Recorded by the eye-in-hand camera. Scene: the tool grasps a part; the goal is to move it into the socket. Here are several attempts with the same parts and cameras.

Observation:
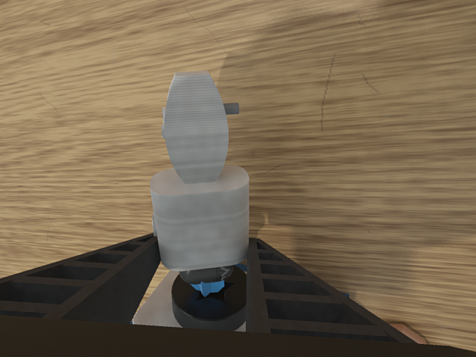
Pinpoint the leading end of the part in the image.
[207, 288]
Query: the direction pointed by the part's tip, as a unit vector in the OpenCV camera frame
[0.01, 0.89, 0.46]
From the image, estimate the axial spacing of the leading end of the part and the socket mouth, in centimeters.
0.04 cm

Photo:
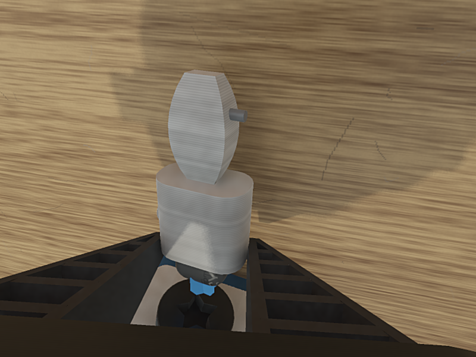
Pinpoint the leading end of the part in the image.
[204, 288]
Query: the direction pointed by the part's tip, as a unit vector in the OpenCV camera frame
[-0.04, 0.89, 0.46]
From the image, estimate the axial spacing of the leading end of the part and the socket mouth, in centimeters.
1.33 cm

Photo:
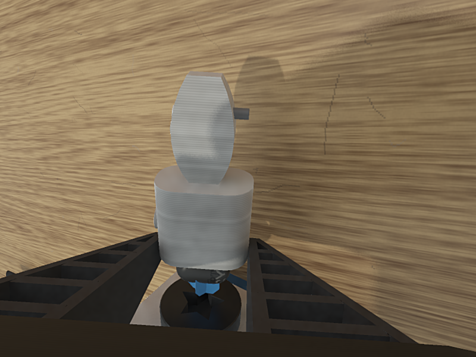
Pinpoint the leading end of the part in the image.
[204, 288]
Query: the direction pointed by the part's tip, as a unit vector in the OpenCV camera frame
[-0.05, 0.88, 0.47]
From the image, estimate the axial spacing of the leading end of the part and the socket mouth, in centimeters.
0.48 cm

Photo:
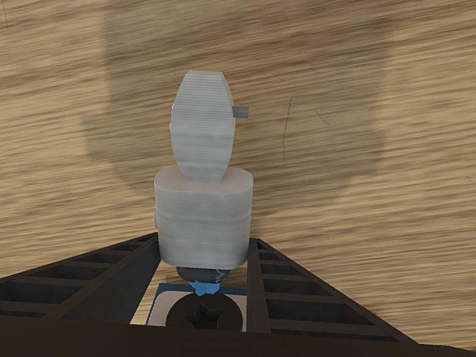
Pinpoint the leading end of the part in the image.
[204, 288]
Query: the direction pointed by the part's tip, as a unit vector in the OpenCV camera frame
[-0.04, 0.89, 0.46]
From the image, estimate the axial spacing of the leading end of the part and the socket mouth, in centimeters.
1.62 cm

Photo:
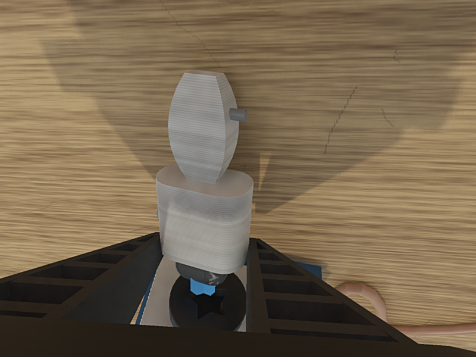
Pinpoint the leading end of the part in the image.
[204, 288]
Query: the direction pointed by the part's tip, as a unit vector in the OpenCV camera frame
[-0.04, 0.89, 0.46]
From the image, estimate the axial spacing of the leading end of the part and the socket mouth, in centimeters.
0.71 cm

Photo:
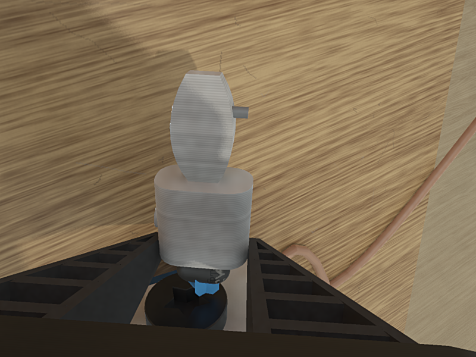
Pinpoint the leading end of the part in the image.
[204, 288]
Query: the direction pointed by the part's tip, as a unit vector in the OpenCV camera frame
[-0.04, 0.89, 0.46]
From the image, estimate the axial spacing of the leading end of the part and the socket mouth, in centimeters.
0.34 cm

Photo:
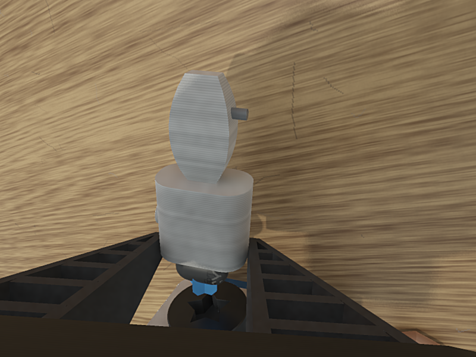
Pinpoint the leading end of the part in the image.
[204, 288]
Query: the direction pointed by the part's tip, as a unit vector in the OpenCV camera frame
[-0.04, 0.89, 0.46]
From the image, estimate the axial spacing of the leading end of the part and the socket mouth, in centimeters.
0.70 cm

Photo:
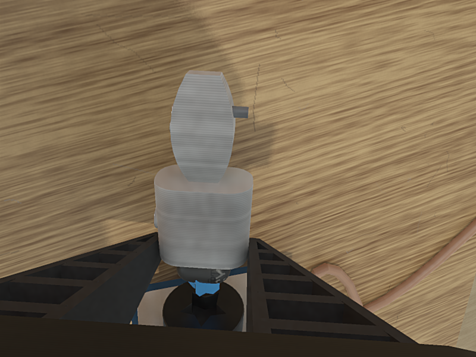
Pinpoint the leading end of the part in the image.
[204, 288]
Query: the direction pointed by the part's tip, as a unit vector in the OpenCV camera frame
[-0.04, 0.89, 0.46]
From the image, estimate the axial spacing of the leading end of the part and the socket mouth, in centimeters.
0.67 cm
